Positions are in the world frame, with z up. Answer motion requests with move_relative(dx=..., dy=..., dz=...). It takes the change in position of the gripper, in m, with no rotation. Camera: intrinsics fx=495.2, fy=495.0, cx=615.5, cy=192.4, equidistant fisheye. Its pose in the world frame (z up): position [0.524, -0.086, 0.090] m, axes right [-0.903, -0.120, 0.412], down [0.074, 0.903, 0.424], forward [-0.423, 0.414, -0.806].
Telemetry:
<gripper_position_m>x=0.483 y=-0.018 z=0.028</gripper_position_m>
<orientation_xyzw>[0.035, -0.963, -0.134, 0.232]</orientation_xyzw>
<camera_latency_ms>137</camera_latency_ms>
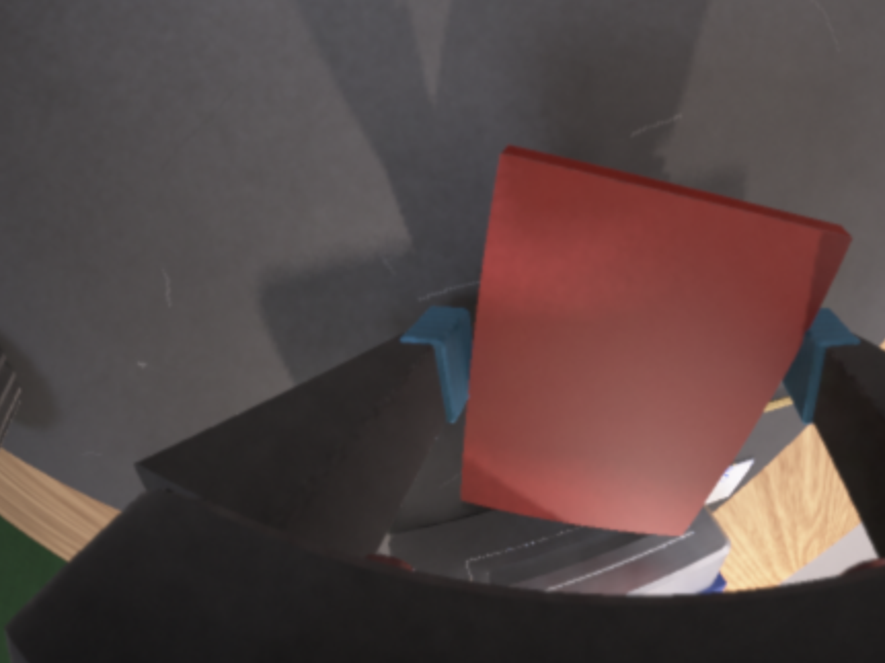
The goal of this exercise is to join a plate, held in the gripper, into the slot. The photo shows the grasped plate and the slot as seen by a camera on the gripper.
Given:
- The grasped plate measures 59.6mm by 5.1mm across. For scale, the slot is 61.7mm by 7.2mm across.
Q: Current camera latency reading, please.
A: 137 ms
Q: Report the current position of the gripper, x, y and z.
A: x=0.483 y=-0.018 z=0.028
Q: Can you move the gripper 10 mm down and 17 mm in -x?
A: move_relative(dx=-0.017, dy=0.000, dz=-0.010)
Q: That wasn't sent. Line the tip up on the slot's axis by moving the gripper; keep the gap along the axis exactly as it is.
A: move_relative(dx=0.000, dy=0.000, dz=-0.002)
